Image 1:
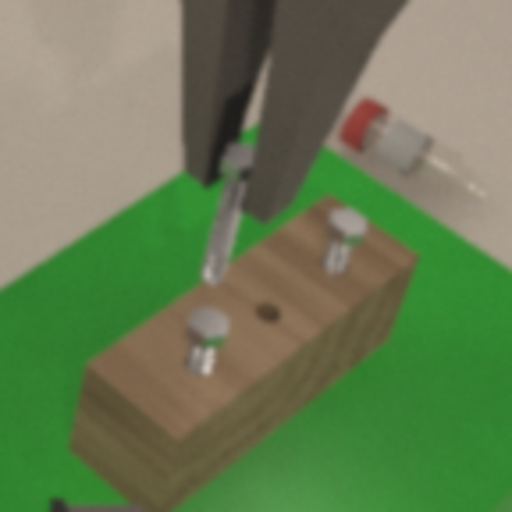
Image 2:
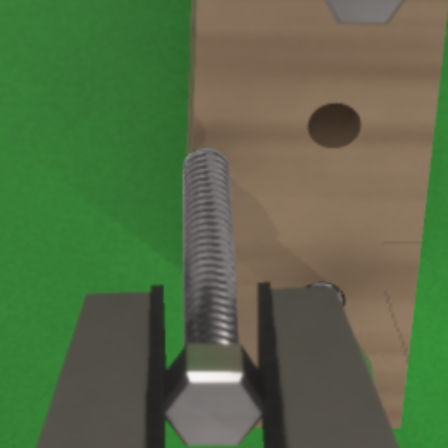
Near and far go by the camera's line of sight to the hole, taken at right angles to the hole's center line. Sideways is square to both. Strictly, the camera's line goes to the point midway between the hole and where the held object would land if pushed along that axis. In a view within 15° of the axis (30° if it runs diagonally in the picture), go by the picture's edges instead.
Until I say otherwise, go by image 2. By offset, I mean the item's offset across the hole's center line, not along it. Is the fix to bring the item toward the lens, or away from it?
Toward the lens, 1.4 mm.
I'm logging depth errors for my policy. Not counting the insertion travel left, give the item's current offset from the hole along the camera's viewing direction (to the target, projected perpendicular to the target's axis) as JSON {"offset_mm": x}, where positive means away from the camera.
{"offset_mm": 1.4}
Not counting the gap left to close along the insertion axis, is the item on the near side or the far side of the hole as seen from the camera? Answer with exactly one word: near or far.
far
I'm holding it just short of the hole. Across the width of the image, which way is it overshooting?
To the left.
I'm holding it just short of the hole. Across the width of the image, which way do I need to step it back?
To the right.
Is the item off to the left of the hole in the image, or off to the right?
It's off to the left.
